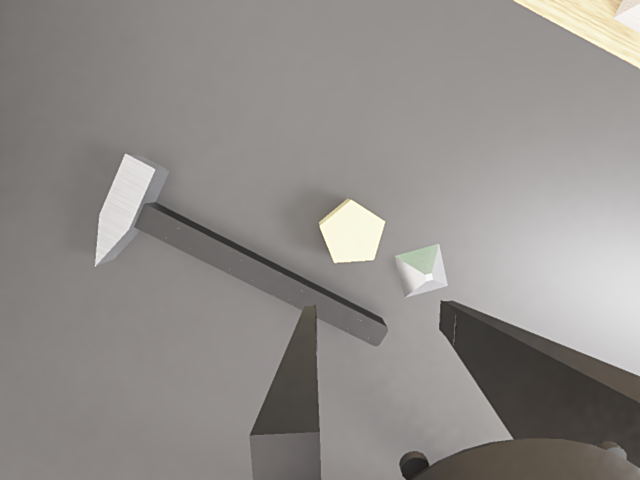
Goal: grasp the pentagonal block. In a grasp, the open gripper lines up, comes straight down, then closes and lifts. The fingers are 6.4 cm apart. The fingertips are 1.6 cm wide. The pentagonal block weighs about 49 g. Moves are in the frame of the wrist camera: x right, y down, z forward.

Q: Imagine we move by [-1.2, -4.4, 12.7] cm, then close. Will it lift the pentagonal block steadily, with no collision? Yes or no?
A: No
